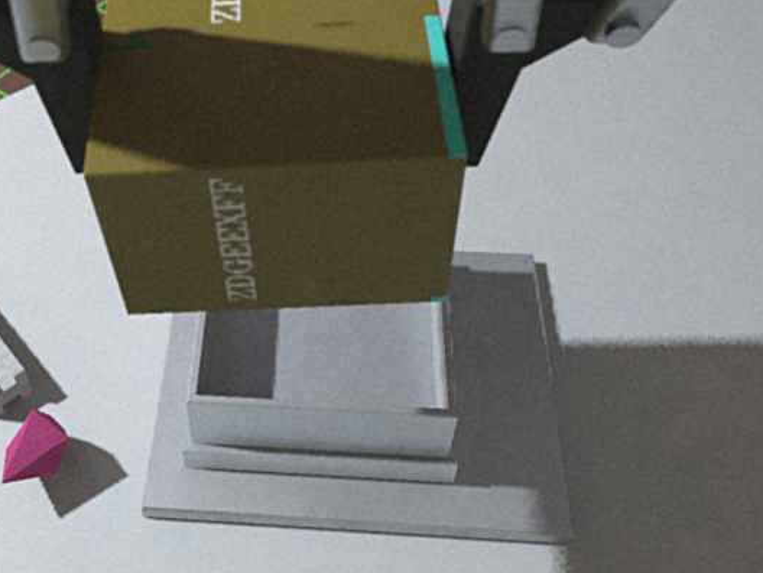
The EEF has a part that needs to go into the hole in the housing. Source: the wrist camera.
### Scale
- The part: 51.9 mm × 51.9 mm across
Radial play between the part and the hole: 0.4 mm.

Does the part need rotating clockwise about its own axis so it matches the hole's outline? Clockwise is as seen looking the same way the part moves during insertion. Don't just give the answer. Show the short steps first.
Across its leading end, its midline runs from (138, 192) to (426, 178)
Matched to the hole, that would run from (139, 183) to (427, 186)
So it's rolled about 4° counterclockwise
Final answer: Yes
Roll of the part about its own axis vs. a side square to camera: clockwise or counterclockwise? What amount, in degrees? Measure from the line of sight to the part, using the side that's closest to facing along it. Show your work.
Across its leading end, its midline runs from (138, 192) to (426, 178)
Square to the camera, that would run from (138, 196) to (426, 174)
So it's rolled about 2° clockwise
Final answer: Clockwise, 2°
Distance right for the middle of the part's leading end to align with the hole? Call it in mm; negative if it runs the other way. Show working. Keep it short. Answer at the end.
Leading end at (281, 185), hole at (323, 298)
Gap along the axis ≈ 52.7 mm
Pushed straight in, it lands at (282, 346)
Its miss has a component of 40.0 px left
Scale that way ≈ 4.5 px/mm
Offset = 40.0 / 4.5 = 8.9 mm
Final answer: 8.9
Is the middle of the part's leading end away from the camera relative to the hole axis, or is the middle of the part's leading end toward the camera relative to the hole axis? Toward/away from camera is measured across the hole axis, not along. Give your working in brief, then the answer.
Leading end at (281, 185), hole at (323, 298)
Gap along the axis ≈ 52.7 mm
Pushed straight in, it lands at (282, 346)
Its miss has a component of 49.1 px toward the camera
Scale that way ≈ 3.77 px/mm
Offset = 49.1 / 3.77 = 13.0 mm
Final answer: Toward
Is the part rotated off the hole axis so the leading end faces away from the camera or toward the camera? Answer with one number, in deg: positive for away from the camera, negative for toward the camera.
3
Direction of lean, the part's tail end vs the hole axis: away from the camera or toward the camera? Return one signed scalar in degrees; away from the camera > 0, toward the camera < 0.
-3
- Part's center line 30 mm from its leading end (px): (272, 65)
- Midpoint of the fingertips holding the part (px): (274, 141)
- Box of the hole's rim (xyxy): [195, 205, 448, 408]
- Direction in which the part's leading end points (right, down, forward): [0.08, 0.64, 0.76]
